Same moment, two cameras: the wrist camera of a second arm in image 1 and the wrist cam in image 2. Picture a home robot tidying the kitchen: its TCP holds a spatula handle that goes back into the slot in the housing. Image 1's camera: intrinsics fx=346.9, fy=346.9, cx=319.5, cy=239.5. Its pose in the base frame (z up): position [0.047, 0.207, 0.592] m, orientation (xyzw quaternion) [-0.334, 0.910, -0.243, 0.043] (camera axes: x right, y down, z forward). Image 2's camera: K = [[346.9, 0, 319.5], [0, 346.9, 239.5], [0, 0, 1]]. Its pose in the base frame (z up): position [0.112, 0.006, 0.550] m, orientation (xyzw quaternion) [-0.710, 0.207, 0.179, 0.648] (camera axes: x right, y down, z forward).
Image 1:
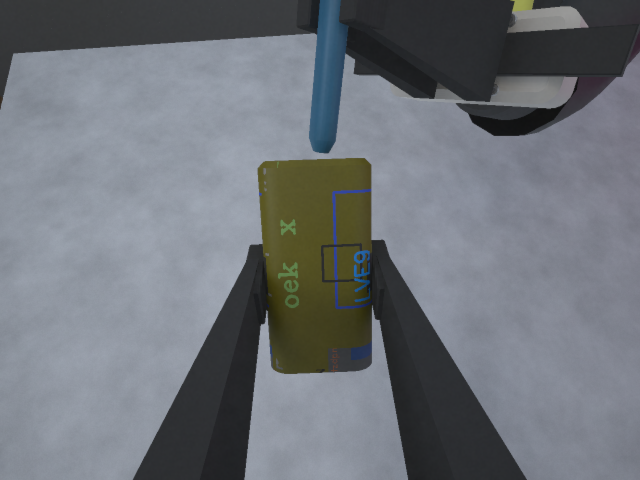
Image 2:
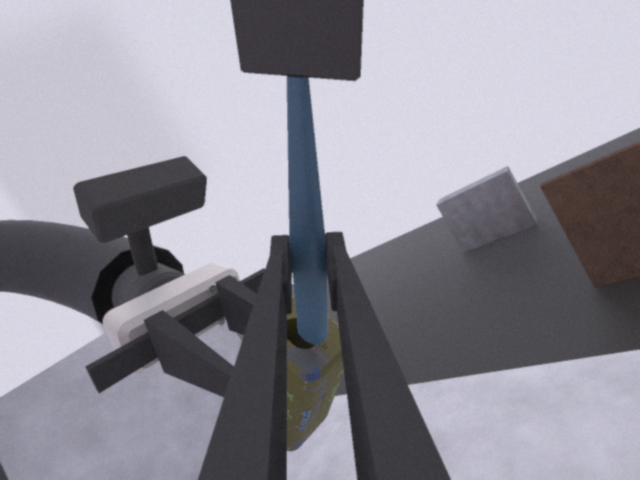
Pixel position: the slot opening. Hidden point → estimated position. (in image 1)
(322, 160)

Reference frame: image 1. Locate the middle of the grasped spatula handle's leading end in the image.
(320, 151)

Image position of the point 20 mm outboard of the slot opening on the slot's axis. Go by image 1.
(320, 91)

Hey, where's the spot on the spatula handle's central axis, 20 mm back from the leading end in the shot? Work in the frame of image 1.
(327, 85)

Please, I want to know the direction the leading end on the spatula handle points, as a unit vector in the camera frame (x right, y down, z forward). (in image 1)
[-0.10, 0.93, 0.34]

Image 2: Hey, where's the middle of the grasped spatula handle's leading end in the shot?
(313, 338)

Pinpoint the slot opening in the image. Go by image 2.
(299, 333)

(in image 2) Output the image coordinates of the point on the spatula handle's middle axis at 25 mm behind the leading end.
(310, 294)

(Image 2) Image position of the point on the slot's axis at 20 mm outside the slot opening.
(306, 299)

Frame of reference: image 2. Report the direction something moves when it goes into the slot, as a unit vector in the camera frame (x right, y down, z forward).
[-0.17, 0.79, 0.59]

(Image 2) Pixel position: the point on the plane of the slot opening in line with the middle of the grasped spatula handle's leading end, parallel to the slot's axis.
(312, 343)

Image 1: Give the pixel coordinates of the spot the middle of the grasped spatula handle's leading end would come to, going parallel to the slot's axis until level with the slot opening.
(321, 160)

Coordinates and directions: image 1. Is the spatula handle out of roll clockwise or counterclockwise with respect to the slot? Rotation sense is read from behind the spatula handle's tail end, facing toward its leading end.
counterclockwise

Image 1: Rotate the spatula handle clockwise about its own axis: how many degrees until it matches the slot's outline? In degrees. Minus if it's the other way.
16

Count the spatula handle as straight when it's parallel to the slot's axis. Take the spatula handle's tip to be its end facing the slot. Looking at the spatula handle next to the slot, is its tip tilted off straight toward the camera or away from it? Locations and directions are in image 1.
Its tip is tilted off away from the camera.

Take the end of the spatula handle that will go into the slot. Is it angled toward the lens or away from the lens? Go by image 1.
Away from the lens

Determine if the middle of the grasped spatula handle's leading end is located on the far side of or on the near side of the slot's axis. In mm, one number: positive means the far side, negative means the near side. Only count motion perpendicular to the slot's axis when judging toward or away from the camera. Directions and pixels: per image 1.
7

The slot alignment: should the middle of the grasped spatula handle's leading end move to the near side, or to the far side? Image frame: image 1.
near side

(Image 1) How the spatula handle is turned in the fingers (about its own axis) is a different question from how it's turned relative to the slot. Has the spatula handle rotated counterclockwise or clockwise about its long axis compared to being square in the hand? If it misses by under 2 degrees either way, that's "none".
clockwise

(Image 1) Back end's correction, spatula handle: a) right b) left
b
